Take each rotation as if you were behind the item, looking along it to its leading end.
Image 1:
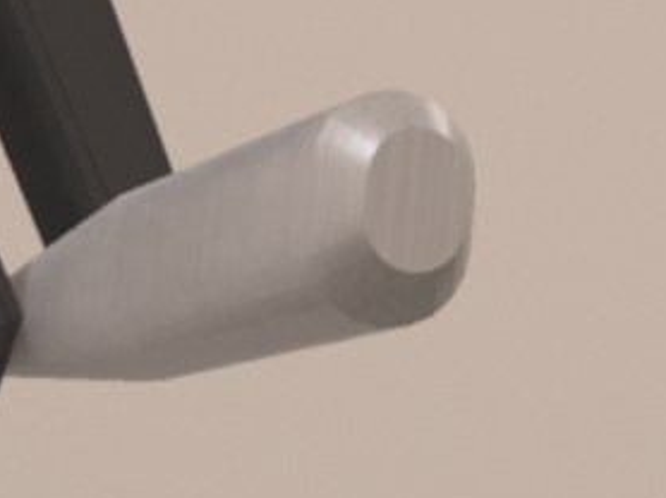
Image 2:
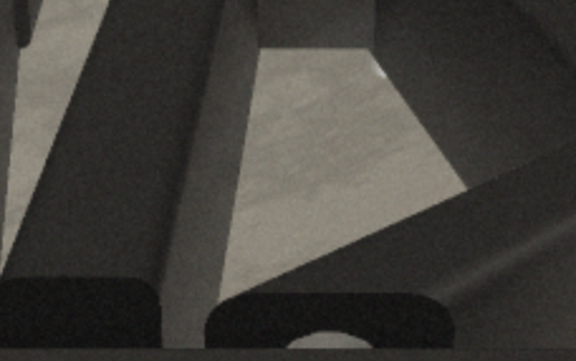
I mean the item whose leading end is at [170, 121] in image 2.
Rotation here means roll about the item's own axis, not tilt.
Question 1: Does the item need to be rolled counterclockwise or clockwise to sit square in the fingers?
clockwise
